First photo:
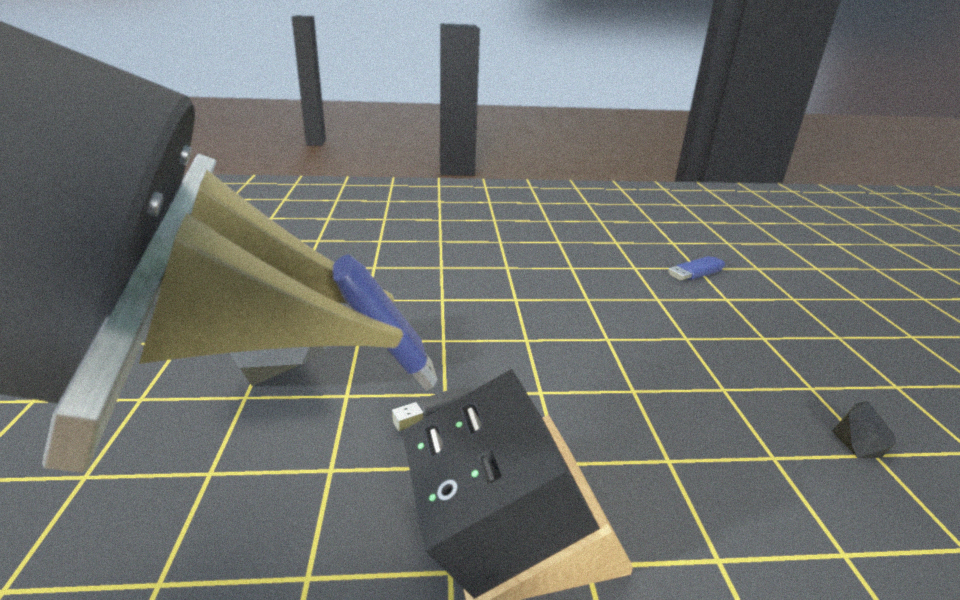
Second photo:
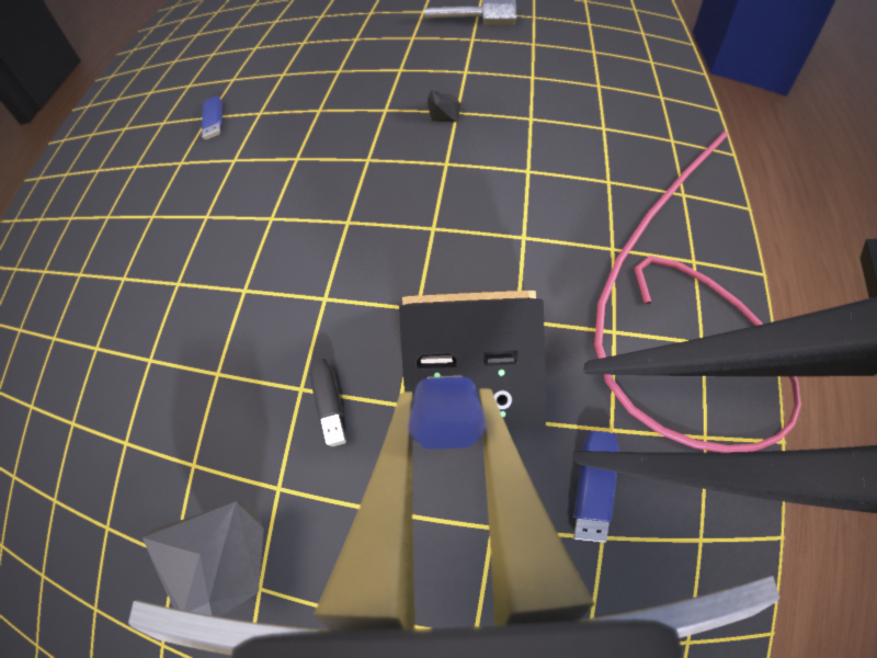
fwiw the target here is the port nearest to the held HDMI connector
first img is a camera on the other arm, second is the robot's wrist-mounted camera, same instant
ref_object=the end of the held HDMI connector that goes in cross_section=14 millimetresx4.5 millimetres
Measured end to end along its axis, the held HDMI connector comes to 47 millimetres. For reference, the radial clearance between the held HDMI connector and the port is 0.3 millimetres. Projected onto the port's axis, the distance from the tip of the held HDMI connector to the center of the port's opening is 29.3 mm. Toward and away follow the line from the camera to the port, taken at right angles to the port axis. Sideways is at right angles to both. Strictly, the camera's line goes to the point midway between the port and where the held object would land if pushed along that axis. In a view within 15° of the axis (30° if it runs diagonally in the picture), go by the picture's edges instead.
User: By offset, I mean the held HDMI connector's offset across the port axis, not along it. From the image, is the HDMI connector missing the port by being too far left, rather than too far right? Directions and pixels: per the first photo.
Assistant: Yes

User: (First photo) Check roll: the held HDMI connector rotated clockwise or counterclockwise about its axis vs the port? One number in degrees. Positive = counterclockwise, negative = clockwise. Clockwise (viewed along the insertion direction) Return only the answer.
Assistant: -0.5

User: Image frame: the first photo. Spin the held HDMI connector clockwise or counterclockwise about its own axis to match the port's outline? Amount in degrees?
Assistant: 0.5° counterclockwise

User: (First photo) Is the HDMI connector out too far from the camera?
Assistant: No

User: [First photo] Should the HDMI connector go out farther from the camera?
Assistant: Yes

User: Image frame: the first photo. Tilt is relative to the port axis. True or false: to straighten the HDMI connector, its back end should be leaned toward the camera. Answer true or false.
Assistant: false

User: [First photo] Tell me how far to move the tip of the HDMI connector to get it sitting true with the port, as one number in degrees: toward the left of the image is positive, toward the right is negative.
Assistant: 2.0°

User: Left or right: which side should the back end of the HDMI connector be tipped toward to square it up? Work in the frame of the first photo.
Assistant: Right

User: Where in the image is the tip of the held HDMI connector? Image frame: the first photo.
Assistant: (428, 373)

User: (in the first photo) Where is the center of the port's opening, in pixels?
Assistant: (472, 417)

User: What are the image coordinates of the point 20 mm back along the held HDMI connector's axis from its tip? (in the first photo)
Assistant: (395, 332)

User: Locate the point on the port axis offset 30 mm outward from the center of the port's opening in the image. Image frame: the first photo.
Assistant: (431, 361)

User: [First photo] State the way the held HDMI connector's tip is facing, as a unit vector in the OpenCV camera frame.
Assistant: [0.44, 0.69, 0.57]

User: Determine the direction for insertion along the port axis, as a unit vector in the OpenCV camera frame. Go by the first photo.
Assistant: [0.43, 0.72, 0.54]

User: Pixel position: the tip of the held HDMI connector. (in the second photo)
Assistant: (445, 383)

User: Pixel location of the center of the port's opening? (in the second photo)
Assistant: (436, 361)

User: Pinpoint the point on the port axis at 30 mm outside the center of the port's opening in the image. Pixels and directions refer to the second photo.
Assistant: (431, 376)

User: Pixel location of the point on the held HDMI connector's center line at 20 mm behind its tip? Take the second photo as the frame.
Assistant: (446, 400)

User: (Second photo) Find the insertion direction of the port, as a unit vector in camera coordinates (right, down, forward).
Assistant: [0.05, -0.09, 1.00]

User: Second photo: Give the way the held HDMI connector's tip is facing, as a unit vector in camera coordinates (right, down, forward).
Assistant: [0.01, -0.11, 0.99]

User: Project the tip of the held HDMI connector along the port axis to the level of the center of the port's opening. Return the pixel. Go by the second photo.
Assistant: (447, 366)

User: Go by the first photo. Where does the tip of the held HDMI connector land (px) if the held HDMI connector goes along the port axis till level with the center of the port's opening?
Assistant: (469, 428)
